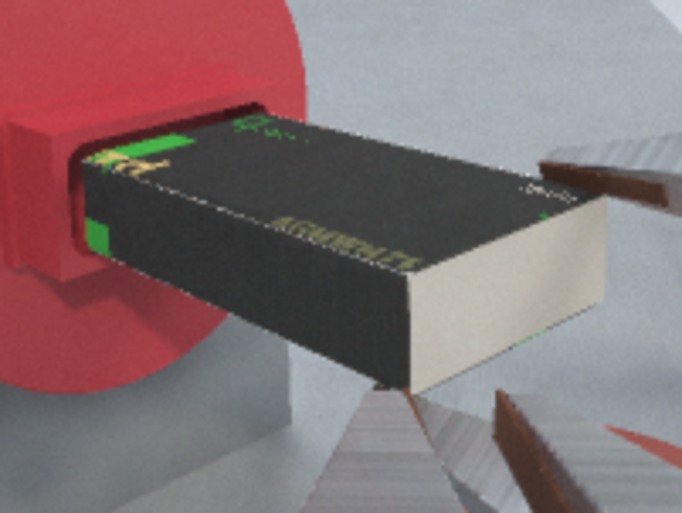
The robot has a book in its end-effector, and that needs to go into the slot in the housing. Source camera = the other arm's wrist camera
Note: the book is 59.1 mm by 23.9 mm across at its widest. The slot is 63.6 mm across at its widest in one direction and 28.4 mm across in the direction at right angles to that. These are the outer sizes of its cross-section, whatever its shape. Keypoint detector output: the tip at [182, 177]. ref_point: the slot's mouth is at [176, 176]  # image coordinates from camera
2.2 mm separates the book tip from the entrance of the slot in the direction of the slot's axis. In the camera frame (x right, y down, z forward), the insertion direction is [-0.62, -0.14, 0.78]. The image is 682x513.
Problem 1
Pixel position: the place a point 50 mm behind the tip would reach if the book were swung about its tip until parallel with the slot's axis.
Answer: [324, 224]
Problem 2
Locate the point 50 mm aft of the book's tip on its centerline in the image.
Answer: [324, 225]
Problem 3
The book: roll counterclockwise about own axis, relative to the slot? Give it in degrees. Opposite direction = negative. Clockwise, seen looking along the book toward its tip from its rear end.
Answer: 0
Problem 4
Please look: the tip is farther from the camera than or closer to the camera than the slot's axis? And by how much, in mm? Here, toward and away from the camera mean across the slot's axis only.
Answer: 0.0 mm
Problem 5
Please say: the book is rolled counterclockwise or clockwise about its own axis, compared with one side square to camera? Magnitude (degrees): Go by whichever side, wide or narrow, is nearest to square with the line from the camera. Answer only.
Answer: counterclockwise, 27°
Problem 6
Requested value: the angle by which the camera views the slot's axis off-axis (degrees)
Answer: 40°
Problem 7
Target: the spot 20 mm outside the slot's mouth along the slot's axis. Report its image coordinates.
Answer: [228, 192]
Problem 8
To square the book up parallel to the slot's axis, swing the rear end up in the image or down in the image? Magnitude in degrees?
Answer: 0°
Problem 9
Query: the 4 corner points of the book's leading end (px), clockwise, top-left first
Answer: [81, 159], [267, 112], [270, 193], [87, 250]
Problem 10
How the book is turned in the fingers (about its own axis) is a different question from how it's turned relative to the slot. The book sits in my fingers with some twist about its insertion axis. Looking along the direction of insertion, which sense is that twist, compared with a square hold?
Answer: Clockwise
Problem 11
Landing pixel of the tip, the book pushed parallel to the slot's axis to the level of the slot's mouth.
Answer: [176, 176]
